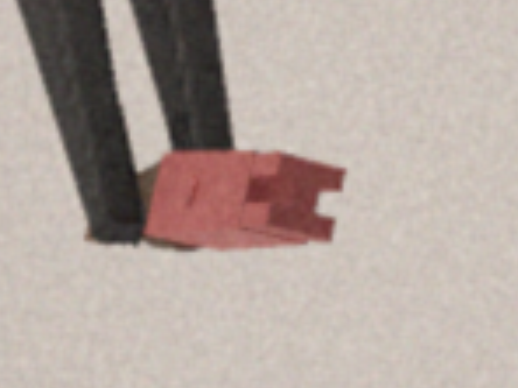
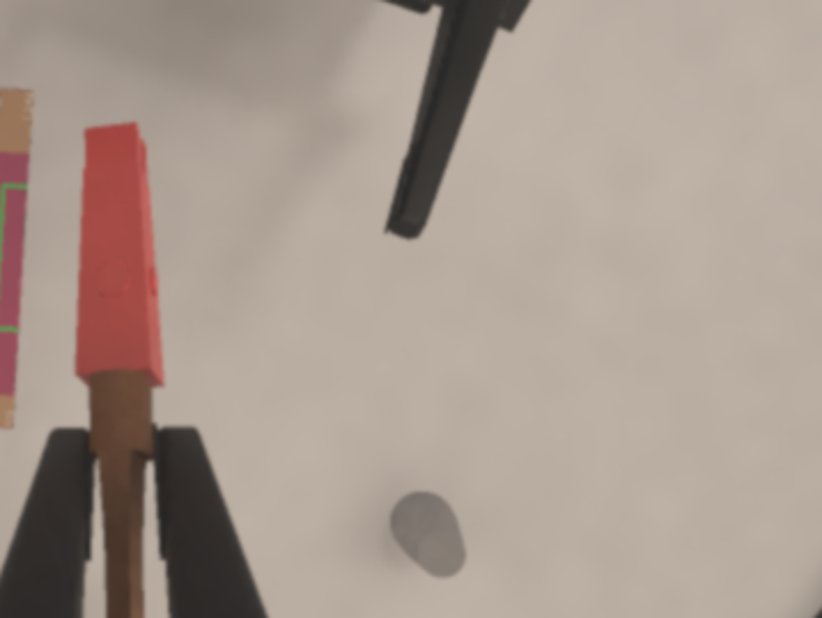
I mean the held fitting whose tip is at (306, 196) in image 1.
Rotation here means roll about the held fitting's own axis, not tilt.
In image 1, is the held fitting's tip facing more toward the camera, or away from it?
Toward
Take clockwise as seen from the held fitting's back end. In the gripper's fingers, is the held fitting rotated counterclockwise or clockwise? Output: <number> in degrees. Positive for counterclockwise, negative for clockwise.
12
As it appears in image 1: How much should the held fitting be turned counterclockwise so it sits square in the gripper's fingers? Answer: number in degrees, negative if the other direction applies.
12
